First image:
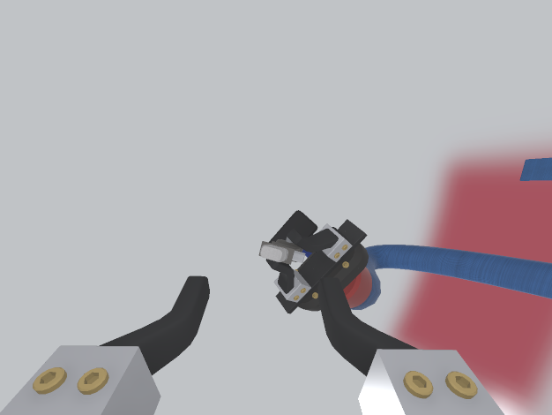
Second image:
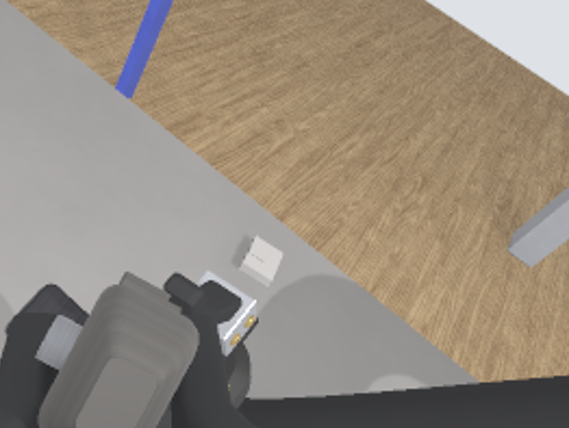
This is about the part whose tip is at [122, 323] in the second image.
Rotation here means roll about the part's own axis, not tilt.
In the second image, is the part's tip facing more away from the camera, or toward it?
away

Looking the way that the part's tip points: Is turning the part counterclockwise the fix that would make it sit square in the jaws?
yes

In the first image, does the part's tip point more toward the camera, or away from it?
toward

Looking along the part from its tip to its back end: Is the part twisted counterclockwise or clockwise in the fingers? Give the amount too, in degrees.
counterclockwise, 27 degrees
